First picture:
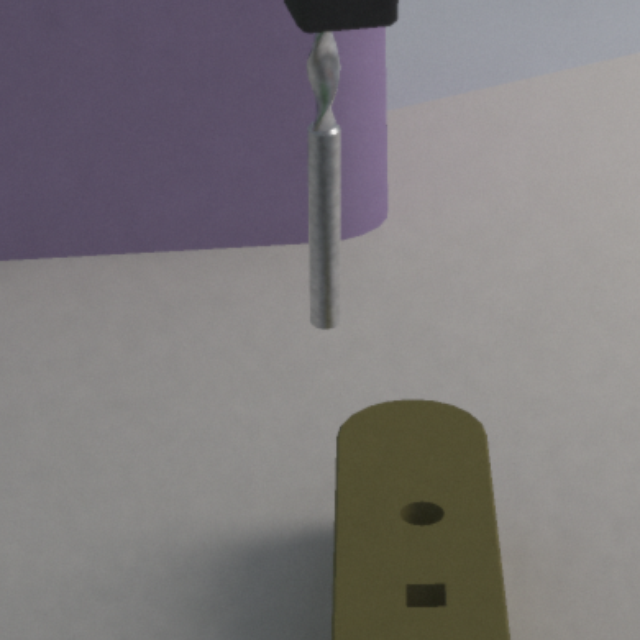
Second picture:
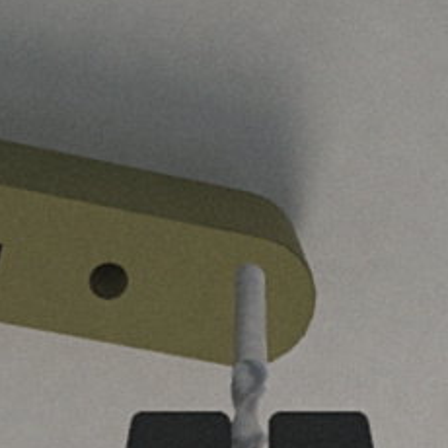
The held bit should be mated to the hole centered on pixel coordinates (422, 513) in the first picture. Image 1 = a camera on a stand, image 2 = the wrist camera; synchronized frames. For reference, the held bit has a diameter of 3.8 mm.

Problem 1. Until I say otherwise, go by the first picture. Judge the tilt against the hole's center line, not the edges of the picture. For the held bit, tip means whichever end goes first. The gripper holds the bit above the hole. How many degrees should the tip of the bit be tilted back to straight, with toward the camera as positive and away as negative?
+6°

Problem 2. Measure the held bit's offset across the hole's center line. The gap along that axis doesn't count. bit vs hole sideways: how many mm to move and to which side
11.3 mm, right

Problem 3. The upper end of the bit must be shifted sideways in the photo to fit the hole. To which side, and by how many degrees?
Left, 2°

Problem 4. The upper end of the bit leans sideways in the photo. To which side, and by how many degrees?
Right, 2°

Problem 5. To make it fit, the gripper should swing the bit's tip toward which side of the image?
Right

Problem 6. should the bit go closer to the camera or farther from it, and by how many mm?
closer to the camera, 15.2 mm

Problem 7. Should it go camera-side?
Yes.
